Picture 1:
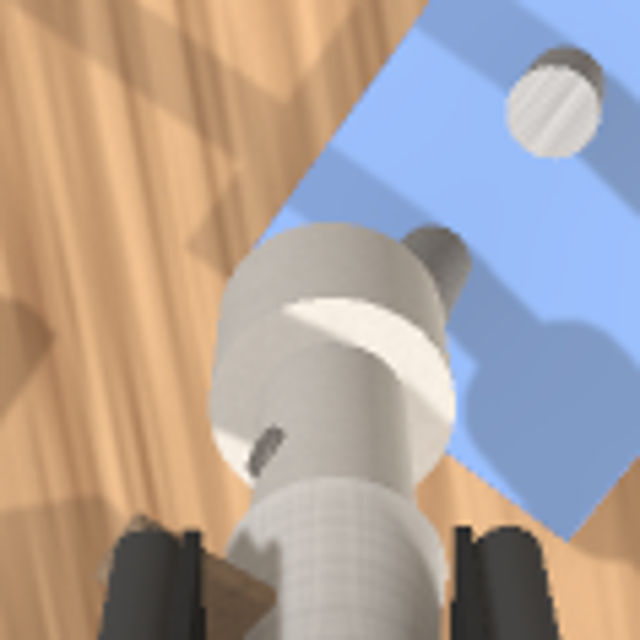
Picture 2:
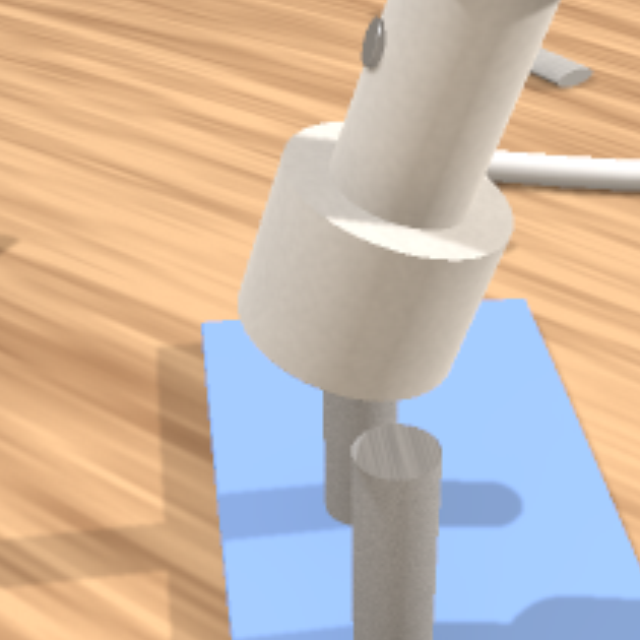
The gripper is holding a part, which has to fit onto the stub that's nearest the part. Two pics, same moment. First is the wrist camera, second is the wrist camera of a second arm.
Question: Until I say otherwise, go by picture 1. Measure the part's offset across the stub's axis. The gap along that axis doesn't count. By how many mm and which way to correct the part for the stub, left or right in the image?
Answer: 4.1 mm right
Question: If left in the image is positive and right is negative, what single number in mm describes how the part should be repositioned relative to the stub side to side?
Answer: -4.1 mm
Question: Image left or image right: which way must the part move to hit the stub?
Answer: Image right
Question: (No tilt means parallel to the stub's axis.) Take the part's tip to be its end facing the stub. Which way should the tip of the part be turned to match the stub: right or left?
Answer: Right
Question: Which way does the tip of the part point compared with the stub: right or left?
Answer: Left
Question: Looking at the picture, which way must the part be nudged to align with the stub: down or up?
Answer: Down
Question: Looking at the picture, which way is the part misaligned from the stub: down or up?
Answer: Up
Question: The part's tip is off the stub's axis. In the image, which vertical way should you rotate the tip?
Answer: Down
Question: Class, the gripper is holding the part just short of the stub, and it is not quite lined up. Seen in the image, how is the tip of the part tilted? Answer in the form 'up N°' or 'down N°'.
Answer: up 13.9°
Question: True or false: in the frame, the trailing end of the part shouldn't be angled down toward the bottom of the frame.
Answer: True
